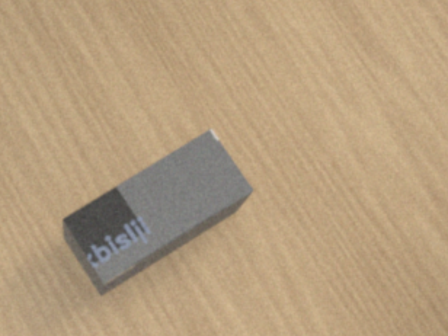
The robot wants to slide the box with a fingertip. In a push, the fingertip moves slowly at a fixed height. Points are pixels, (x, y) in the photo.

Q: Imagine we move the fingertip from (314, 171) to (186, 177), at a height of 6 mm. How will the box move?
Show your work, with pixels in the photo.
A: In the photo, it goes mostly left.
The center of mass is at (154, 215). Projected to the push's height, it's at (151, 221).
The push's line passes above the center of mass.
Pushing left, above the center of mass, turns it counterclockwise.
Answer: It slides, and turns counterclockwise by about 20° (seen from above).
